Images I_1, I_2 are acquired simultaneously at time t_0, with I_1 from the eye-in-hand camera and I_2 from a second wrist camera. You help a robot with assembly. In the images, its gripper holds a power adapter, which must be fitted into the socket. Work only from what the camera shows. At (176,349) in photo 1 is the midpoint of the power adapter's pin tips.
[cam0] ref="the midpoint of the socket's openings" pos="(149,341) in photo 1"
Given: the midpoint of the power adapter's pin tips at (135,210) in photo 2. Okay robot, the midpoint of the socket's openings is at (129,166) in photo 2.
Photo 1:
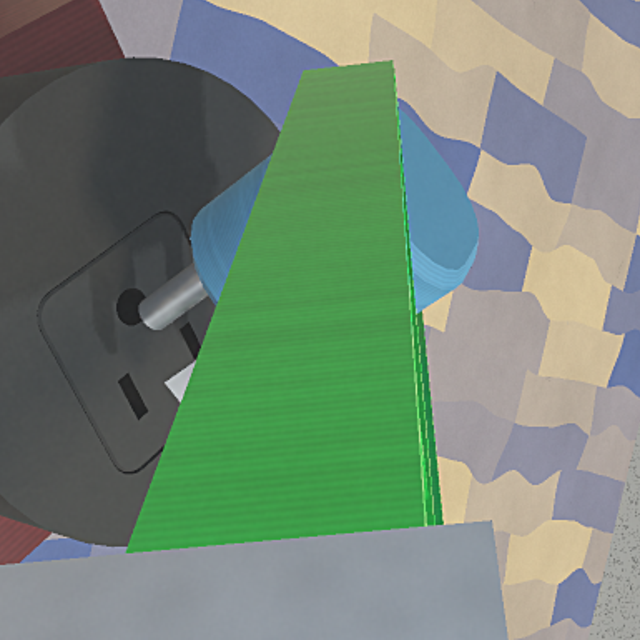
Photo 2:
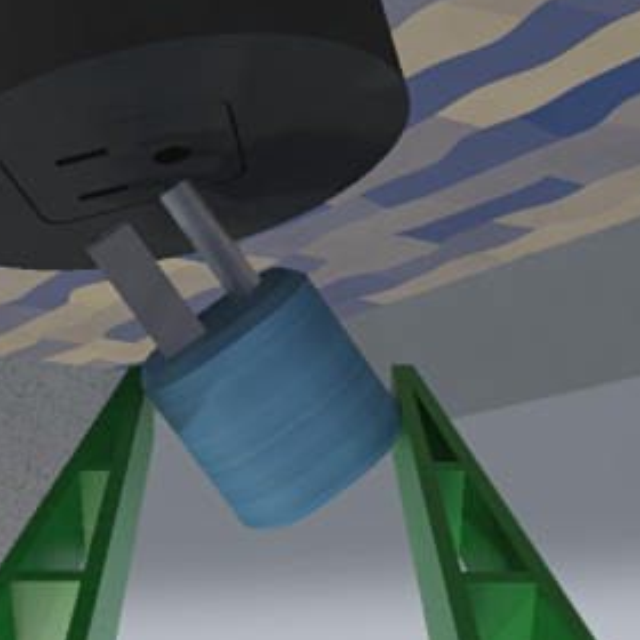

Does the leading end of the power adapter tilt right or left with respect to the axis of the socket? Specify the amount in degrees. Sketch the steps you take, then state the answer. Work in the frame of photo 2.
Leading end at (135,210)
30 mm back along its center line: (265,389)
If it were straight, that would be at (183,428)
The difference has a component of 91.4 px right
At about 7.63 px/mm, that's 91.4 / 7.63 = 12.0 mm
Its back end leans asin(12.0 / 30) = 24° that way, so its leading end points left
Answer: 24 deg left
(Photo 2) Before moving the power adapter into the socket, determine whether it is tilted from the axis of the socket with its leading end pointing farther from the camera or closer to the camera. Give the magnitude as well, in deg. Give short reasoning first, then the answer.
If it were straight, the power adapter would be seen about 68° from end-on
It's seen about 92° from end-on
Its back end leans 92 - 68 = 24° farther from the camera, so its leading end points closer to the camera
Answer: 24 deg closer
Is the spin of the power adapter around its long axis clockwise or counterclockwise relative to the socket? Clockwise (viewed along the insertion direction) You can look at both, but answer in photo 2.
Clockwise
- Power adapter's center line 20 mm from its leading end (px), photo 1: (277,277)
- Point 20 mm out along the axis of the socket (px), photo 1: (242,351)
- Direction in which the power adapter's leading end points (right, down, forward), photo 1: [-0.74, 0.52, 0.43]
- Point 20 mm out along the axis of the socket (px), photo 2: (160,305)
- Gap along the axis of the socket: 6.6 mm
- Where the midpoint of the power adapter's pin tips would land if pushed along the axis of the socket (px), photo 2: (125,165)
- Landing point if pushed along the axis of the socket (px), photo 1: (147,346)
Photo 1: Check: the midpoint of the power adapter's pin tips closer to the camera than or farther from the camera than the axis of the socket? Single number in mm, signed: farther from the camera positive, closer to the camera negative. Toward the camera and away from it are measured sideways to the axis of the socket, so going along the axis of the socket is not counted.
-0.2
